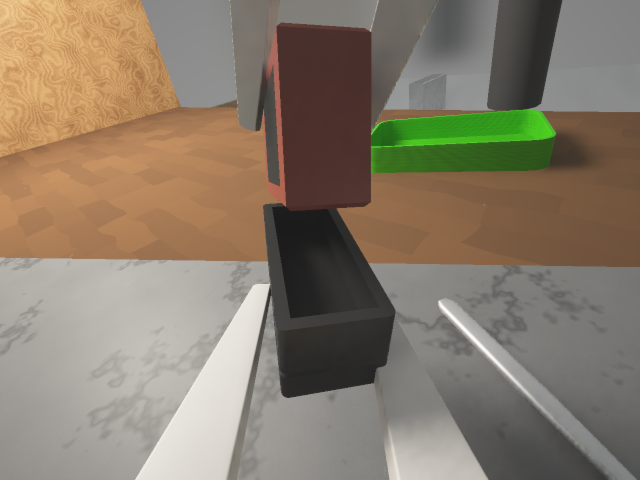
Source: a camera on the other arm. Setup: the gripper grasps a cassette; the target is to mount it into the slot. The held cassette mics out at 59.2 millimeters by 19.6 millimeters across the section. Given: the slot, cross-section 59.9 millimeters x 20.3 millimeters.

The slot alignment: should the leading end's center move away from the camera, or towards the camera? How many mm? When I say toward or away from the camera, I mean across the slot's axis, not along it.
10.3 mm towards
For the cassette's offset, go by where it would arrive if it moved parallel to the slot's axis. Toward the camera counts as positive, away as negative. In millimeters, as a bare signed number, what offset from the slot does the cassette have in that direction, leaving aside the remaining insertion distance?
-10.3
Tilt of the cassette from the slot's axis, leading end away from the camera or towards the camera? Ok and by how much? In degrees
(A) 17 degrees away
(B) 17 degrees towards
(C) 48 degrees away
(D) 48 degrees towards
B
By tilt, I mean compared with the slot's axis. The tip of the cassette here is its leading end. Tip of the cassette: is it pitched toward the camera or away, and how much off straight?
Toward, 17°
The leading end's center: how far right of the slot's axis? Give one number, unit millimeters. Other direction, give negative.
-2.0
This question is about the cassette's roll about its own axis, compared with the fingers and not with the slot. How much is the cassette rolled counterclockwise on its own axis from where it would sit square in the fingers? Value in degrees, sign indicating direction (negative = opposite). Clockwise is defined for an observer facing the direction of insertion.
24
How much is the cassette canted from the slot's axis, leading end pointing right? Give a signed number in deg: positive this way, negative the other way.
2
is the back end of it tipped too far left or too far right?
left
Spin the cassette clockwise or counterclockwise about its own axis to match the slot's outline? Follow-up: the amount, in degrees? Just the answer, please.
2 degrees clockwise
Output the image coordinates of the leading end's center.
[305, 198]
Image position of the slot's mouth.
[312, 244]
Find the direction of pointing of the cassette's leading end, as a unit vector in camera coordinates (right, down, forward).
[0.03, 0.98, 0.22]
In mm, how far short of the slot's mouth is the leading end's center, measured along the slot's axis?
10.7 mm
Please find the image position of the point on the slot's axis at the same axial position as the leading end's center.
[312, 212]
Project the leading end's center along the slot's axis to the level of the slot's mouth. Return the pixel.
[306, 228]
